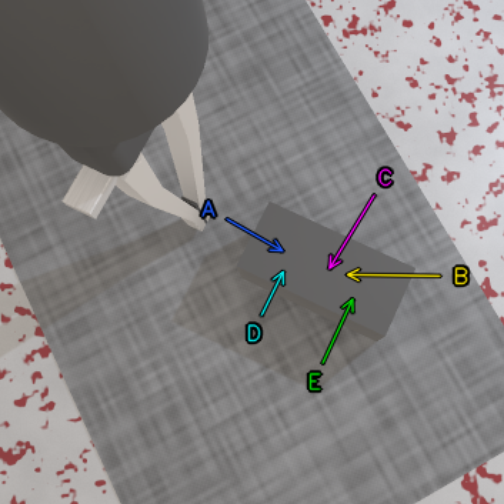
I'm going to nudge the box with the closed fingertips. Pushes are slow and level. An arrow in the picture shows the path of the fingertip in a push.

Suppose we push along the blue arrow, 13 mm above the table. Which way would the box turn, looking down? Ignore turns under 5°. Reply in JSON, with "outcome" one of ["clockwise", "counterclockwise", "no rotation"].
{"outcome": "no rotation"}
